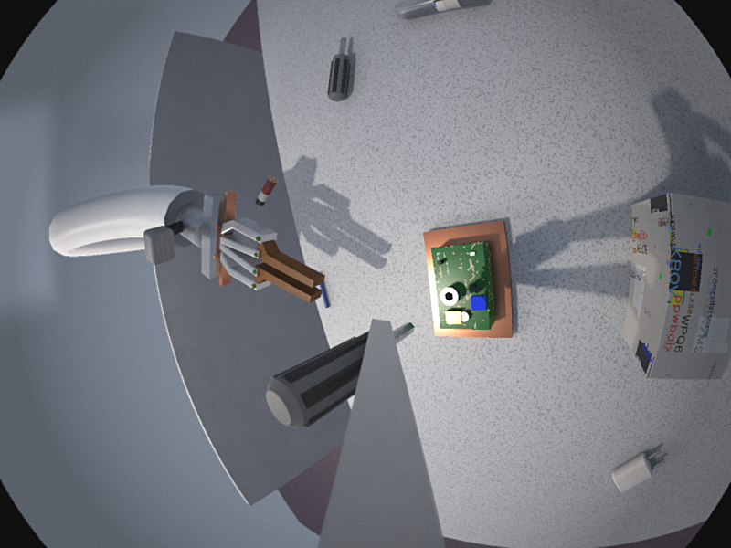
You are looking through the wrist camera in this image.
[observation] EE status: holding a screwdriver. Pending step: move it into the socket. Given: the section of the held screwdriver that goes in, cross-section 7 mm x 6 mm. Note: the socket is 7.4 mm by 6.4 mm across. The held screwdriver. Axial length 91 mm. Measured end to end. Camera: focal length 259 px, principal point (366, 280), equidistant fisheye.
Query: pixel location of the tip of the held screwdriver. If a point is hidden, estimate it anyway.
(409, 327)
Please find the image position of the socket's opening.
(449, 296)
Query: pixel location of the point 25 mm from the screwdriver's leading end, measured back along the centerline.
(386, 342)
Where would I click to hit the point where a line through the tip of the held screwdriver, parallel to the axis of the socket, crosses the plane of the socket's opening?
(437, 308)
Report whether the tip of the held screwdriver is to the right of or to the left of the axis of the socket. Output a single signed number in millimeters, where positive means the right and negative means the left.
-8
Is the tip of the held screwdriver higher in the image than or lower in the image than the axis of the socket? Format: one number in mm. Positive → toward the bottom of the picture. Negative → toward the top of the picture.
+10
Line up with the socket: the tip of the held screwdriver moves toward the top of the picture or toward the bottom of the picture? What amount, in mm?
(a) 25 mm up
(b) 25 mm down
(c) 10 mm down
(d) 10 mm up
d
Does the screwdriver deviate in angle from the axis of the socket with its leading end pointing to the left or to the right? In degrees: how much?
1° left
